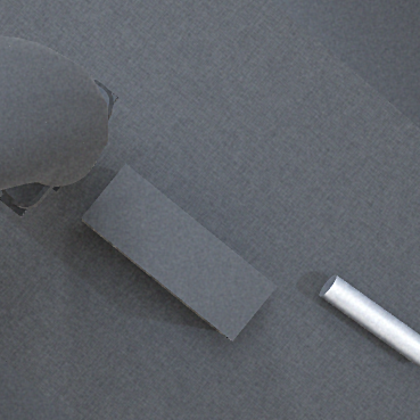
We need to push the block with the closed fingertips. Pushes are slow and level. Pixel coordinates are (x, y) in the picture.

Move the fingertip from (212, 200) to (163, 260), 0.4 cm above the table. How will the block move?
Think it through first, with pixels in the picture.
In the picture, it goes mostly down.
The center of mass is at (174, 252). Projected to the push's height, it's at (170, 251).
The push's line passes through the center of mass.
Pushing down, through the center of mass, slides it with almost no turn.
Answer: It slides along with almost no turn.
